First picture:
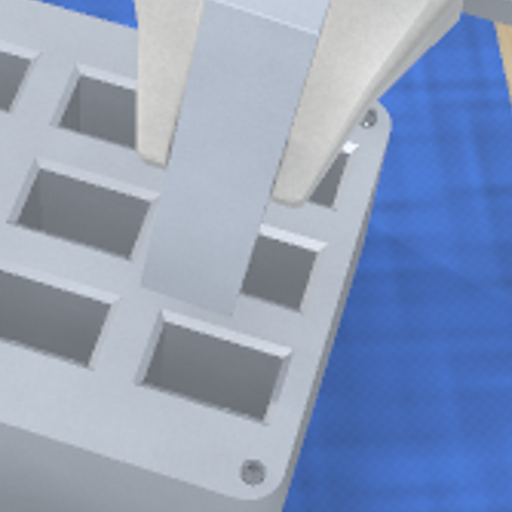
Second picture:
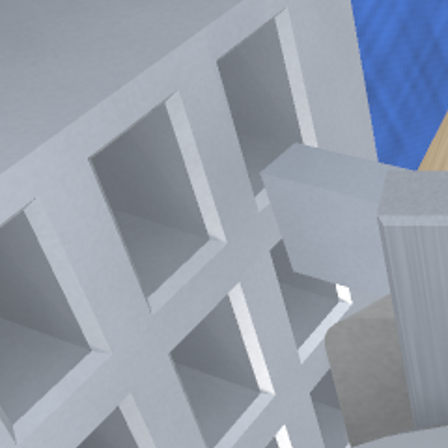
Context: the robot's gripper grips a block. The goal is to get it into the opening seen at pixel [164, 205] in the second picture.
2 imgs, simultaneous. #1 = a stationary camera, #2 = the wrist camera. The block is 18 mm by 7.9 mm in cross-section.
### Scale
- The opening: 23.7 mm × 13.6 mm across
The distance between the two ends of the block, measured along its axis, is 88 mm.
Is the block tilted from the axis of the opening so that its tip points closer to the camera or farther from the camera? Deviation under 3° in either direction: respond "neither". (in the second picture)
Farther

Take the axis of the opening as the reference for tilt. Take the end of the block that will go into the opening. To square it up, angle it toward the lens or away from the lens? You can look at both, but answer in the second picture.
Toward the lens

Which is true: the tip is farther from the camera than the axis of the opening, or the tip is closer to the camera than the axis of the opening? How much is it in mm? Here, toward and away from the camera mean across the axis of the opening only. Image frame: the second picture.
Farther, 16 mm

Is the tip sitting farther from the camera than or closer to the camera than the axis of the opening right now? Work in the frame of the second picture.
Farther

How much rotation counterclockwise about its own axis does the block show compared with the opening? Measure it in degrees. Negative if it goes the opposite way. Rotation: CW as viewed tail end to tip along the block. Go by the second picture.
0
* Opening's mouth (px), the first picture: (251, 258)
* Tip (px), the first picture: (191, 285)
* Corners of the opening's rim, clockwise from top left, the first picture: (203, 213), (318, 247), (299, 306), (182, 270)
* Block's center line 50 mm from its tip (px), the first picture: (232, 135)
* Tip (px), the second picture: (293, 208)
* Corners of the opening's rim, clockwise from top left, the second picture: (100, 161), (173, 104), (218, 241), (156, 301)
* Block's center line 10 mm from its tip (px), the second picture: (348, 222)
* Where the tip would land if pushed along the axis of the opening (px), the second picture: (243, 193)
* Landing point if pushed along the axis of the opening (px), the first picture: (188, 307)

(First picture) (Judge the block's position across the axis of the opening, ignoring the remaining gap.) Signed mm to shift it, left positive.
-11 mm

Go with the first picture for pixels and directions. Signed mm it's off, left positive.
11 mm
